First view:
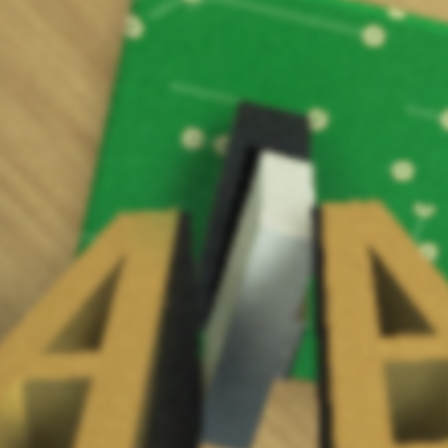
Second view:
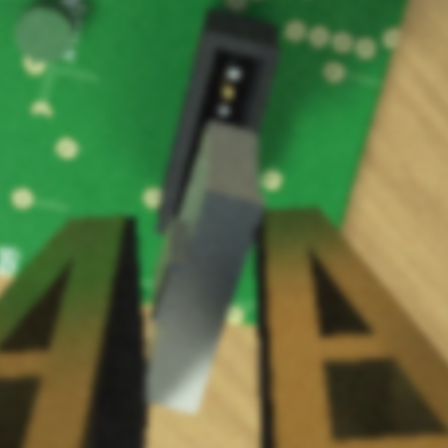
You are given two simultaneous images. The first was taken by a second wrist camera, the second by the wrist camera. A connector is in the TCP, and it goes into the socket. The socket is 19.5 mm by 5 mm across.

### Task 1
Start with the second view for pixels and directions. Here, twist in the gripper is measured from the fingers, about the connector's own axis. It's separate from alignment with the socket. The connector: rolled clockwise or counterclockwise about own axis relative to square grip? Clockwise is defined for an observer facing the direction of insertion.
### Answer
Clockwise

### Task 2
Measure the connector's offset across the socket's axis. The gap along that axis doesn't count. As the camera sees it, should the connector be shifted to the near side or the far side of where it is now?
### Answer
the near side

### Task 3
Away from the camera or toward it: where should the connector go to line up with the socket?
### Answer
Toward it

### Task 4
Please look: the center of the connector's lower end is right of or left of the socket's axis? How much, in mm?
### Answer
Left, 1.0 mm

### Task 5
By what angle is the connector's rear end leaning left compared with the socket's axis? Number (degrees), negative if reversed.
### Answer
0

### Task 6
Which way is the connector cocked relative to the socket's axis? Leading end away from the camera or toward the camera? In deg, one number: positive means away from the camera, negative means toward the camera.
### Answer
0
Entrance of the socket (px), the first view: [248, 239]
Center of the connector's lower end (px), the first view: [258, 249]
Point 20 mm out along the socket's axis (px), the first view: [243, 332]
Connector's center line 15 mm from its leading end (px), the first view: [255, 323]
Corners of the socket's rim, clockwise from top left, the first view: [246, 144], [296, 155], [250, 330], [201, 319]
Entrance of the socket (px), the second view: [216, 143]
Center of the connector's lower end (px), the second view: [204, 216]
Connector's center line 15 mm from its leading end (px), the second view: [201, 285]
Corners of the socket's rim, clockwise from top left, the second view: [215, 46], [265, 59], [218, 235], [170, 225]
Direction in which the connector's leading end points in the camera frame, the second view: [-0.09, -0.39, 0.92]
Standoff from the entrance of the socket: 10.2 mm
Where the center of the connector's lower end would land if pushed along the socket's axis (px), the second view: [205, 176]
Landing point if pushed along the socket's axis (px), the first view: [259, 206]
